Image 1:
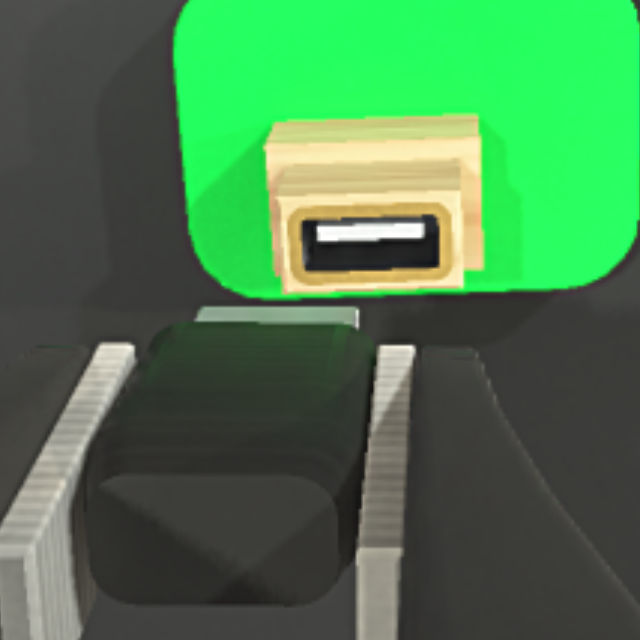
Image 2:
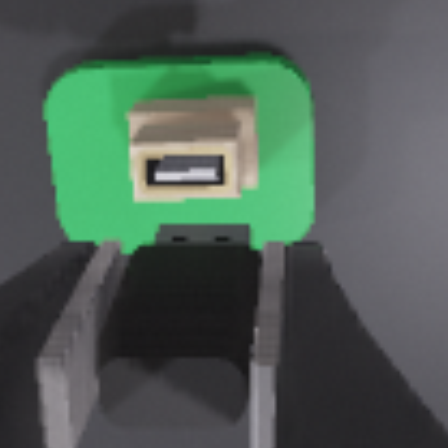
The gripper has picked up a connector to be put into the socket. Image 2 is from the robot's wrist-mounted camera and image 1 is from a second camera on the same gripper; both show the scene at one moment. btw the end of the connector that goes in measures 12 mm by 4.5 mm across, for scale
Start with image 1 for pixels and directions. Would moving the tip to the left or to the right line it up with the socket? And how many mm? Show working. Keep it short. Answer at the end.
Tip at (280, 334), socket at (370, 243)
Gap along the axis ≈ 29.3 mm
Pushed straight in, it lands at (307, 231)
Its miss has a component of 63.8 px to the left
Scale that way ≈ 10.99 px/mm
Offset = 63.8 / 10.99 = 5.8 mm
Answer: right, 5.8 mm

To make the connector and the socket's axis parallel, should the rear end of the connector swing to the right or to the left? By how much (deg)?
right, 1°

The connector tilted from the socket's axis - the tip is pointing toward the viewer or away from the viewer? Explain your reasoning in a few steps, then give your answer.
If it were straight, the connector would be seen about 19° from end-on
It's seen about 17° from end-on
Its rear end leans 19 - 17 = 2° toward the viewer, so its tip points away from the viewer
Answer: away
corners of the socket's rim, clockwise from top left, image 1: (299, 219), (438, 214), (440, 268), (303, 273)
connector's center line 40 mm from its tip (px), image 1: (212, 540)
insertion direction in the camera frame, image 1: [0.02, -0.37, 0.93]
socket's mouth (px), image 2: (184, 171)
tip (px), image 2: (205, 239)
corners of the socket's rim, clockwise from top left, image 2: (143, 156), (224, 153), (226, 185), (146, 188)
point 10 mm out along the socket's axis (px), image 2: (177, 189)
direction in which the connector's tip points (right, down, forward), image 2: [0.01, -0.41, 0.91]
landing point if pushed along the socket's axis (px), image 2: (221, 178)

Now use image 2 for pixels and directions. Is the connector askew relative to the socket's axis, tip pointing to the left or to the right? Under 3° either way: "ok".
ok

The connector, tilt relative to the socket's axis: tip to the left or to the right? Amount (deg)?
left, 1°

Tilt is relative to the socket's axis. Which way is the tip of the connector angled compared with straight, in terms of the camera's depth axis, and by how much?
Toward the camera, 2°

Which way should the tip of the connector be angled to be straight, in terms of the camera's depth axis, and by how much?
Away from the camera, 2°
